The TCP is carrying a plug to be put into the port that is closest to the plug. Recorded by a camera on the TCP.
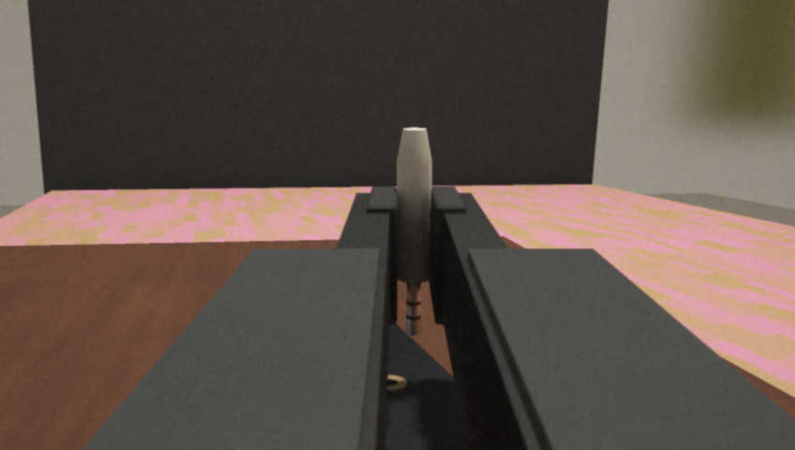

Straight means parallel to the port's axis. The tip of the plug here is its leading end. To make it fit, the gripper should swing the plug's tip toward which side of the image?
Left

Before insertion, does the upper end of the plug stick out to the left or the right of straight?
left

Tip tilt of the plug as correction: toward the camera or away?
As correction, the tip should be tilted 2° toward the camera.

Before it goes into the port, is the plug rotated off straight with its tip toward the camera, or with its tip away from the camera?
It's rotated with its tip away from the camera.

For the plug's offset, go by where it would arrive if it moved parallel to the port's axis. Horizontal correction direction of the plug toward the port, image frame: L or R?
L
